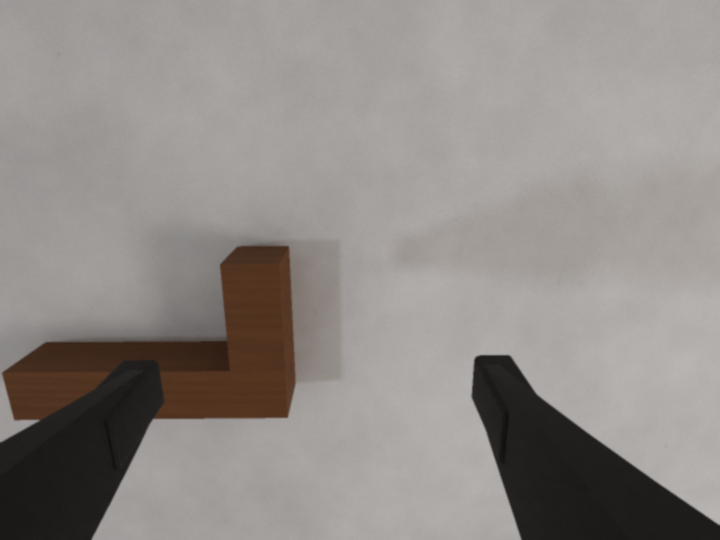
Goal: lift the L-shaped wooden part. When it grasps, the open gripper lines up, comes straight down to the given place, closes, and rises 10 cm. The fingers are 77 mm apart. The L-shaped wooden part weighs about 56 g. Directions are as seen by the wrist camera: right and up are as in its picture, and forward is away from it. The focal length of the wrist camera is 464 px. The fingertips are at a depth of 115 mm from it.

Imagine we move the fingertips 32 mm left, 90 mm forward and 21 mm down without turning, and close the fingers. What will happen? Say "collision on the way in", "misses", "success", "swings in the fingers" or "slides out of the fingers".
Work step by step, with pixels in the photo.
Open fingertips: (175, 379) and (349, 376)
Their height above the table: 10 mm
Way in: a finger hits the L-shaped wooden part at (160, 412).
Answer: collision on the way in

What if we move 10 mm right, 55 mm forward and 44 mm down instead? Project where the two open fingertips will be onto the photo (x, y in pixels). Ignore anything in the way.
(252, 464) and (461, 461)

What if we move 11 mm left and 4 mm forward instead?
(127, 378) and (426, 373)

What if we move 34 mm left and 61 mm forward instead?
(140, 343) and (343, 340)

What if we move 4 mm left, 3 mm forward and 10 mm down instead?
(151, 418) and (454, 414)

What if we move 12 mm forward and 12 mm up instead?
(180, 326) and (461, 322)

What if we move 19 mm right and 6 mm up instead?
(239, 360) and (548, 355)

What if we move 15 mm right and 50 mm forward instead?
(265, 348) and (480, 345)
